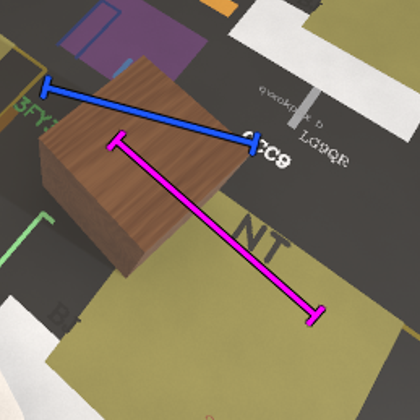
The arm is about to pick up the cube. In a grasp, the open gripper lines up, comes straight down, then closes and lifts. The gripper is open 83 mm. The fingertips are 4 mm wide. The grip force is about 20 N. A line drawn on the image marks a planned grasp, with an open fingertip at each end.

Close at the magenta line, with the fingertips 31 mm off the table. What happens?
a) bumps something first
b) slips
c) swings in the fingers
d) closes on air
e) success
a
